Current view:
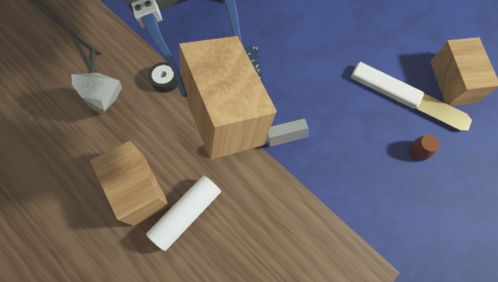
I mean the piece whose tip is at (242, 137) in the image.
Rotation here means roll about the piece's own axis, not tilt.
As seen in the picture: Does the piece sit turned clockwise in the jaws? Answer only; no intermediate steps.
yes
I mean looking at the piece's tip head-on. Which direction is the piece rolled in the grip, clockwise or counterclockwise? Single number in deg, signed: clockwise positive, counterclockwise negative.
21.1
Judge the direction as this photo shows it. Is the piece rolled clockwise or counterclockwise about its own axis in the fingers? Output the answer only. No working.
clockwise
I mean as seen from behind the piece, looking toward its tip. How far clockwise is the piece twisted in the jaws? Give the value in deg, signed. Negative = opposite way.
-21.1
